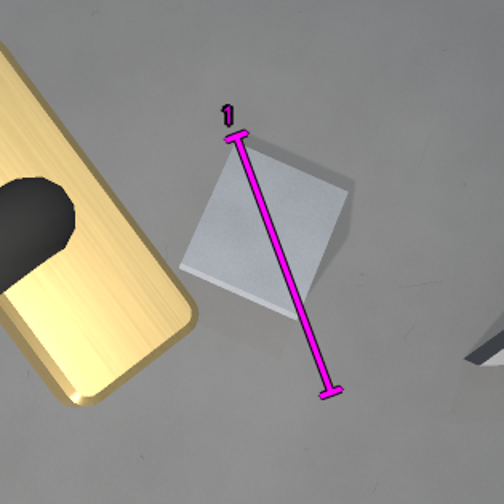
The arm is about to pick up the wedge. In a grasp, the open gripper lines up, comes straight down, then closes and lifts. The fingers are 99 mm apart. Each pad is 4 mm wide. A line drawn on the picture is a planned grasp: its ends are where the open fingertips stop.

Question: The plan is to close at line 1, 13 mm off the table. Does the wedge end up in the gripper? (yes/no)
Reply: no
